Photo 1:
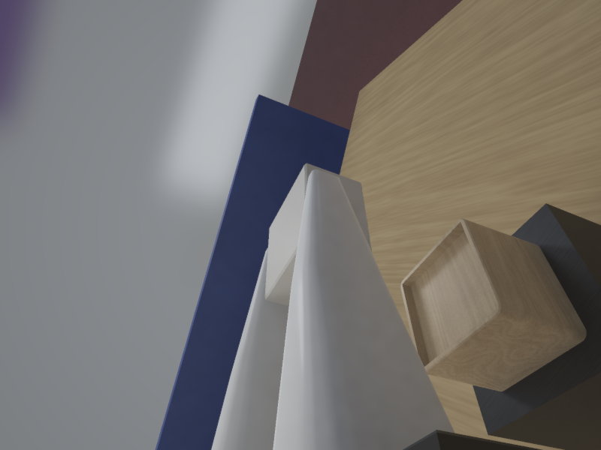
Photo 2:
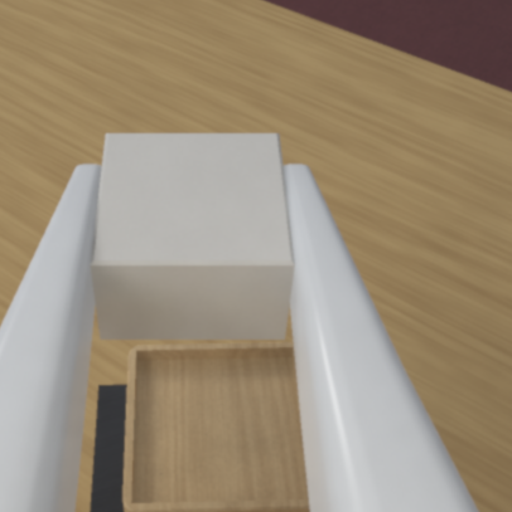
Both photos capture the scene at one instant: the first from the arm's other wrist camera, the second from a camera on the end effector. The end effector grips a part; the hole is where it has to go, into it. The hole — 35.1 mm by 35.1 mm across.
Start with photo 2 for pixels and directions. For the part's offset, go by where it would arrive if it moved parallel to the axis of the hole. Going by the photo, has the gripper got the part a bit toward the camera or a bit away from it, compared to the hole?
A bit away from the camera, 13 mm.

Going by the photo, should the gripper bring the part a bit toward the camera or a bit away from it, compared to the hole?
A bit toward the camera, 13 mm.

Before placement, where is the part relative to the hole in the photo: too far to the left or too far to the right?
It's too far to the left.

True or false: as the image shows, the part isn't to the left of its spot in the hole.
False
